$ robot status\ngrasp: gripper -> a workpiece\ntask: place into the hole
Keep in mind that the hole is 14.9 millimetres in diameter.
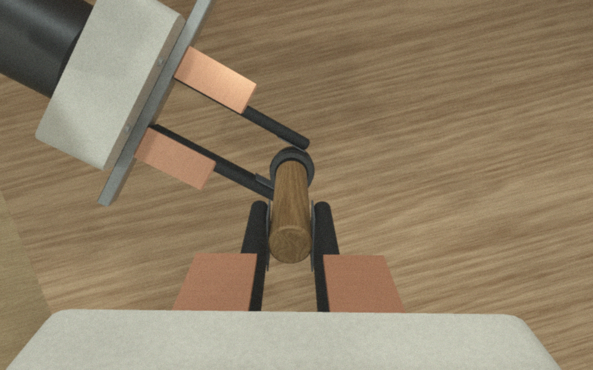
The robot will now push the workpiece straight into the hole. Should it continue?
Not yet. Swing the workpiece's back end 14° toward the top of the picture, pivoting on its tip. Then slide it straight in.
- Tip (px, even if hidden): (291,174)
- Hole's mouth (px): (291,174)
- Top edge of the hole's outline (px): (291,159)
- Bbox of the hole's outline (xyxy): [276, 159, 306, 189]
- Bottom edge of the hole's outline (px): (291,189)
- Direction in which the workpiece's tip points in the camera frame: [-0.01, -0.37, 0.93]
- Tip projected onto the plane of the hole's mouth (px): (291,174)
